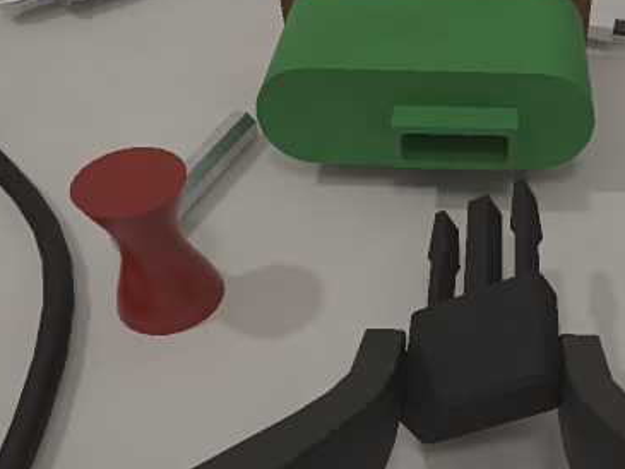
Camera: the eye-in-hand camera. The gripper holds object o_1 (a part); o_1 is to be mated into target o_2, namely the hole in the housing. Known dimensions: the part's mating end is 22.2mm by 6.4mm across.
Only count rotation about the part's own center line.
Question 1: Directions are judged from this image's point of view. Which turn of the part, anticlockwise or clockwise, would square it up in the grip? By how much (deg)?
Clockwise, 29.1°
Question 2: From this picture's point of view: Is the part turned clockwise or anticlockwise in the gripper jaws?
Anticlockwise
